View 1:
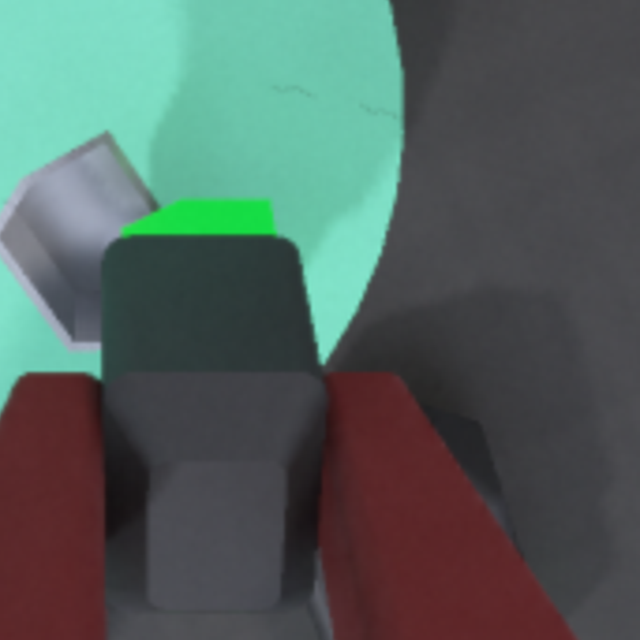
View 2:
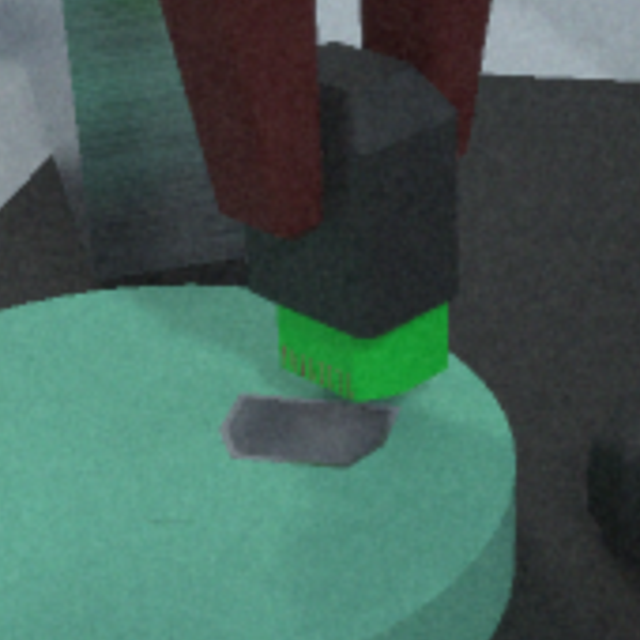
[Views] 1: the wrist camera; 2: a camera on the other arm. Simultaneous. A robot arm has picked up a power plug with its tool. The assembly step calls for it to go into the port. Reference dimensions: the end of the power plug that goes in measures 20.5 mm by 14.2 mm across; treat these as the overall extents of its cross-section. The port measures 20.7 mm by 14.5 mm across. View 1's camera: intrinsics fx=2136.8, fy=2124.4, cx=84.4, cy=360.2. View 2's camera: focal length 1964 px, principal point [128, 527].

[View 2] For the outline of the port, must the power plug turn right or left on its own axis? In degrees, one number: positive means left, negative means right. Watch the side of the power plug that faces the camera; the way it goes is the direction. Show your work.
Across its leading end, its midline runs from [317, 385] to [393, 346]
Matched to the port, that would run from [343, 391] to [367, 340]
So it's rolled about 32° left
So: -32
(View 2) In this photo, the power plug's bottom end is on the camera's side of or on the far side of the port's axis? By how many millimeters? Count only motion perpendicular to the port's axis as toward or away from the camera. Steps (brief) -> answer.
View 2: leading end at [355, 365], port at [304, 430]
View 1: leading end at [193, 292], port at [97, 257]
Let g be the gap along the axis, d the offset away from view 2's camera, and s the offset to the right in view 2
s ≈ 7.3 mm
In view 2 it looks 8.3 mm out along the axis: 0.85 g + 0.52 d - 0.01 s = 8.3
In view 1 it looks 3.6 mm out along the axis: 0.47 g - 0.64 d + 0.61 s = 3.6
Solving: g = 6.2 mm, d = 5.9 mm
So: far side, 5.9 mm
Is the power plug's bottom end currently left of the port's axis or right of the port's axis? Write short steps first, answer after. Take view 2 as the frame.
Leading end at [355, 365], port at [304, 430]
Gap along the axis ≈ 6.2 mm
Pushed straight in, it lands at [357, 405]
Its miss has a component of 54.4 px right
Scale that way ≈ 7.44 px/mm
Offset = 54.4 / 7.44 = 7.3 mm
So: right
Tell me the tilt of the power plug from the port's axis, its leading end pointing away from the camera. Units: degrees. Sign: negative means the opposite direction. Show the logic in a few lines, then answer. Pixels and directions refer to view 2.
Leading end at [355, 365]
30 mm back along its center line: [345, 157]
If it were straight, that would be at [347, 157]
The difference has a component of 0.6 px away from the camera
At about 3.24 px/mm, that's 0.6 / 3.24 = 0.2 mm
Its tail end leans asin(0.2 / 30) = 0° that way
So: 0
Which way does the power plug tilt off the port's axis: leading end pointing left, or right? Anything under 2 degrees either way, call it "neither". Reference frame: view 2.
neither
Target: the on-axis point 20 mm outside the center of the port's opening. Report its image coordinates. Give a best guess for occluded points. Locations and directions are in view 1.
[98, 357]
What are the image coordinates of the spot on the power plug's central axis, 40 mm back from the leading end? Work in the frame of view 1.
[214, 522]
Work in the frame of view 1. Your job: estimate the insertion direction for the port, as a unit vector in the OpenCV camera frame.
[0.00, -0.51, 0.86]
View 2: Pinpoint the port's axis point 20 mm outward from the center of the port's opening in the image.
[296, 298]
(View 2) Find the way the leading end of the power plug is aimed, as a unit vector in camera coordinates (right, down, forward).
[0.10, 0.83, 0.55]
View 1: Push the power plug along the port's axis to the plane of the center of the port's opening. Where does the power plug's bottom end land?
[190, 262]
